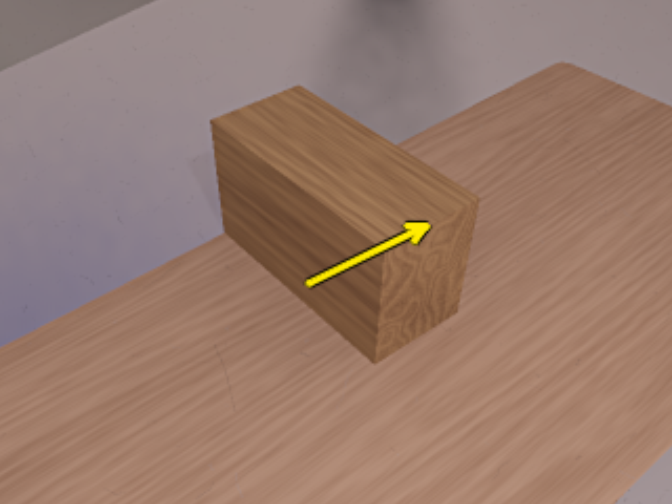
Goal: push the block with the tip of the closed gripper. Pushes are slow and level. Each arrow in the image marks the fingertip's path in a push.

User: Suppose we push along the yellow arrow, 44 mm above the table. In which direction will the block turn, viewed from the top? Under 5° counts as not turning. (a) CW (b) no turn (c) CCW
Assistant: c

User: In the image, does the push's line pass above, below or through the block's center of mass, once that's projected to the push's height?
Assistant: Below it

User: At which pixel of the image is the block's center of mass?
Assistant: [334, 217]

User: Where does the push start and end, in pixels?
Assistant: From [308, 283] to [425, 226]
